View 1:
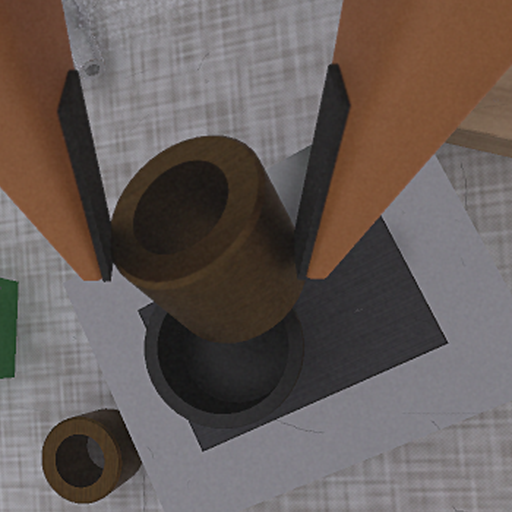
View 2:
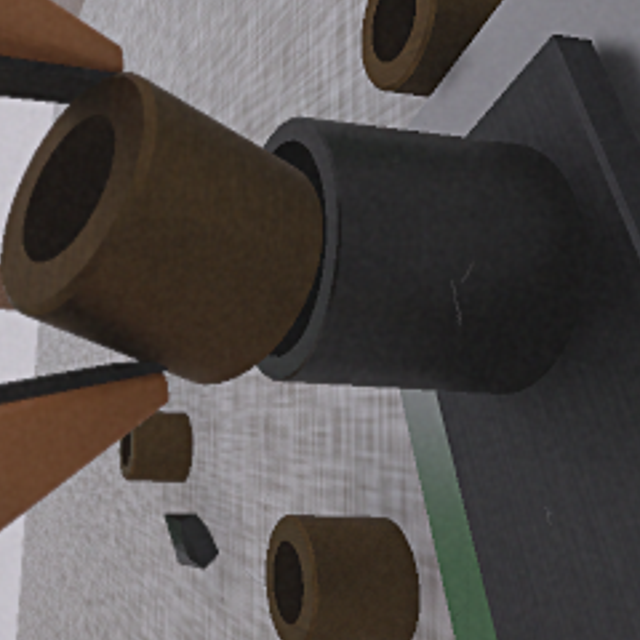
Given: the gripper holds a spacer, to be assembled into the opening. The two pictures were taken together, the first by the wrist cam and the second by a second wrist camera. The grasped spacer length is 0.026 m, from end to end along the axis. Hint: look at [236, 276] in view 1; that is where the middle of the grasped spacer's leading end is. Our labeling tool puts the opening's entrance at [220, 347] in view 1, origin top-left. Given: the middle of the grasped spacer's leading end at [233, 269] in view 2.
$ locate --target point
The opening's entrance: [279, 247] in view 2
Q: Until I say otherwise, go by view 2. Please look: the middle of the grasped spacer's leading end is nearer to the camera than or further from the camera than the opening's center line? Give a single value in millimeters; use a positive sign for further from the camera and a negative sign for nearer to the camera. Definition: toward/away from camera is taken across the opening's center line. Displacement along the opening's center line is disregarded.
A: -15.6
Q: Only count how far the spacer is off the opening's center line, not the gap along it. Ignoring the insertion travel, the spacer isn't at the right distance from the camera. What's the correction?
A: Move it farther from the camera.
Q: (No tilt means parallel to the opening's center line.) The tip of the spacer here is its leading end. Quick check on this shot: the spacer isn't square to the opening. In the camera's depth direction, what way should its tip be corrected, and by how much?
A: Toward the camera, 18°
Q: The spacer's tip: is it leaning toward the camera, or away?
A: away
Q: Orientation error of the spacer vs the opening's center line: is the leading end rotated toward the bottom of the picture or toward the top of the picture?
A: Down
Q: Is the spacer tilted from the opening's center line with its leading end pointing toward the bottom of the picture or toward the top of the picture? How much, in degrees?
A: 18 degrees down
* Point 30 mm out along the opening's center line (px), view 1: [193, 346]
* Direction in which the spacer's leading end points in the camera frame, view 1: [0.46, 0.34, 0.82]
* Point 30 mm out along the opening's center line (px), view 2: [80, 229]
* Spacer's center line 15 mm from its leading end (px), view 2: [141, 224]
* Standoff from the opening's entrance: 12.3 mm
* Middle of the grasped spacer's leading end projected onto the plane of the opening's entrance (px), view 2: [321, 277]
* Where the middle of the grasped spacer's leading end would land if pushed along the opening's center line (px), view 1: [243, 284]
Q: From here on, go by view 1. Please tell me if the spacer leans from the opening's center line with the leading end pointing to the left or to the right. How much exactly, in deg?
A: 15 degrees right
